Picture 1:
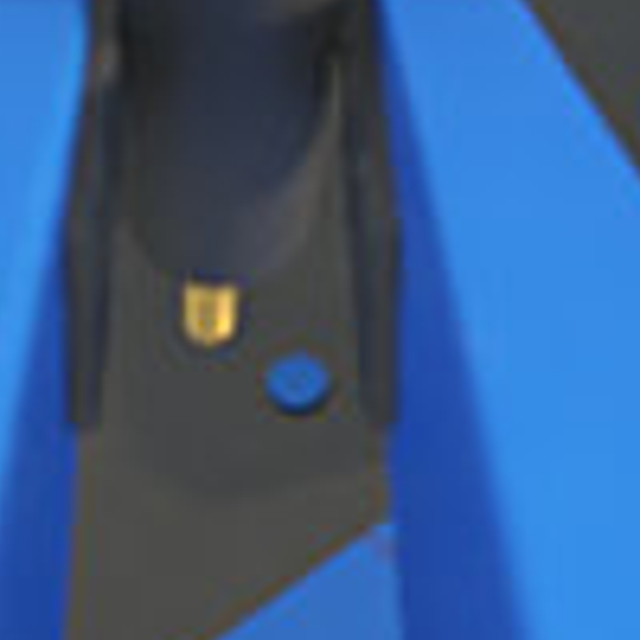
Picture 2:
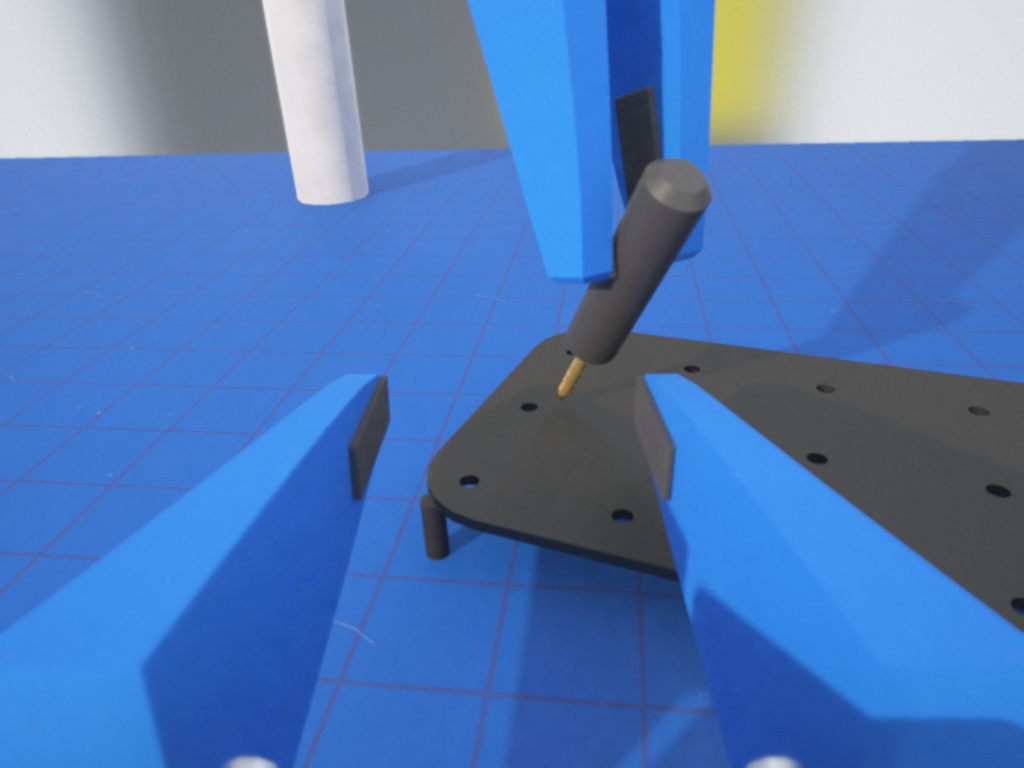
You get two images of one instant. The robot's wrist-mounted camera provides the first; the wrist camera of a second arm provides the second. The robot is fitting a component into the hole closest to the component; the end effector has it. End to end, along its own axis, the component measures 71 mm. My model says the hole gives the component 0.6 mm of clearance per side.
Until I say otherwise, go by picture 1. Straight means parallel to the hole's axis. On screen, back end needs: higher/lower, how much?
Lower, 34°
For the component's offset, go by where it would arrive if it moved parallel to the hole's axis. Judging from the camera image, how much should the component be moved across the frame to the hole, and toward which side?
6.3 mm toward the right
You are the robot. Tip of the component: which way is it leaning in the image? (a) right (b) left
b
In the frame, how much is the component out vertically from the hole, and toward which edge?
3.4 mm, toward the top edge
